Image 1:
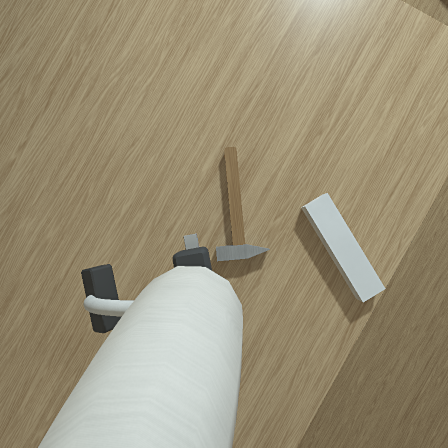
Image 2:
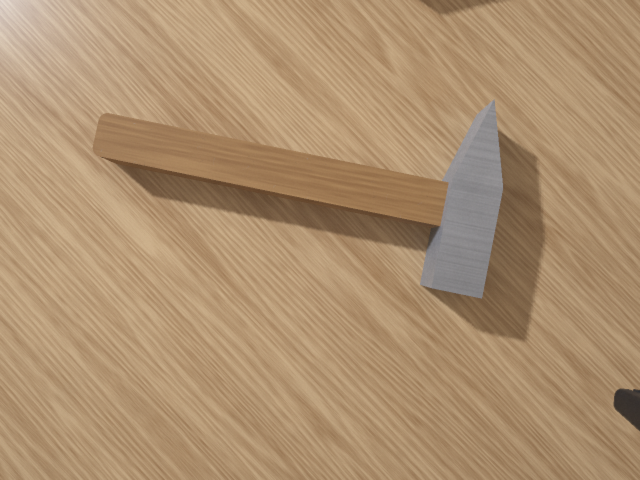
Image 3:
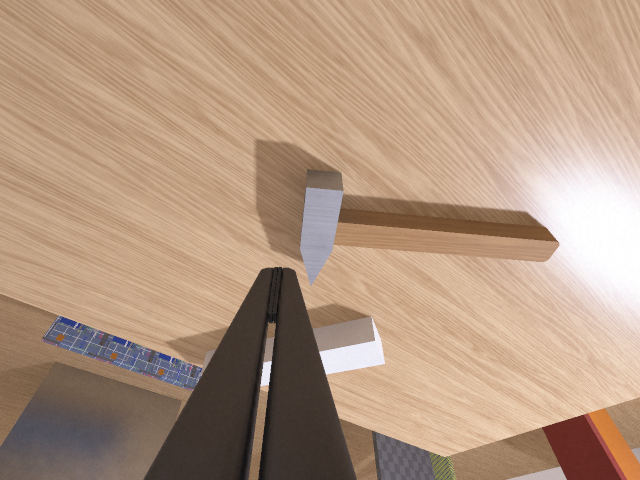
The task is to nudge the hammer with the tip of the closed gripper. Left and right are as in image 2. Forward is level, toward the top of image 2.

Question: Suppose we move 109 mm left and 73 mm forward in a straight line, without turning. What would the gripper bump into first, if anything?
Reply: Nothing
